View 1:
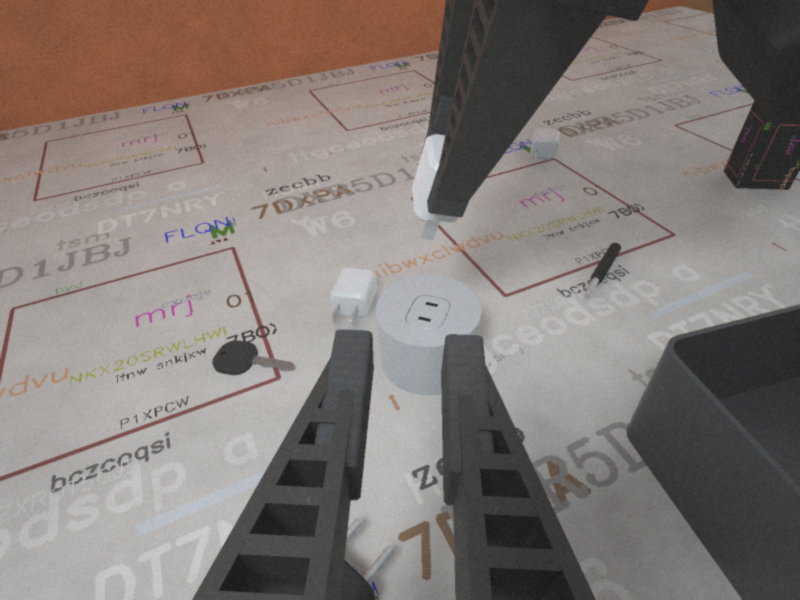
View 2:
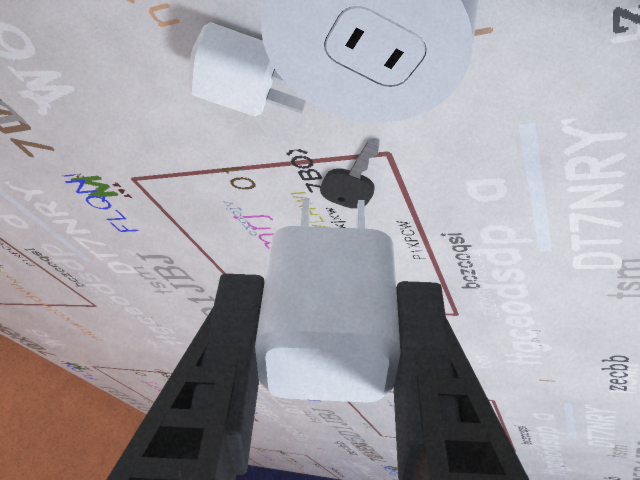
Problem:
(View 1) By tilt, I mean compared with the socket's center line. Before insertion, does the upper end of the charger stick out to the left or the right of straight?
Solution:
right

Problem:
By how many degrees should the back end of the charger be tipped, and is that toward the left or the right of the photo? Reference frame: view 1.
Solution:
14.6°, toward the left.

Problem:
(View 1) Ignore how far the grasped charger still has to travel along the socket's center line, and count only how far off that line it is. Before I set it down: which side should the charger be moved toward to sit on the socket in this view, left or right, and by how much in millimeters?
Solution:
Right, 1 millimeter

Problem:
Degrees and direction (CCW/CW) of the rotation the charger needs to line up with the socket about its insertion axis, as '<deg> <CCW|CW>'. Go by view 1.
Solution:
24.4 CW

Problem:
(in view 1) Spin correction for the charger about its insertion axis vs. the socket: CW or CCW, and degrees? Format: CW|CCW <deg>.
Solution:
CW 24.4

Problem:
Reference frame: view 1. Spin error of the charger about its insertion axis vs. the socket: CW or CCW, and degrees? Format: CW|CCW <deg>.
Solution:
CCW 24.4

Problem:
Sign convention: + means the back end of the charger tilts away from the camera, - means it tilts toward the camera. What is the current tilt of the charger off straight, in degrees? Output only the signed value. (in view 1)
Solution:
-8.5
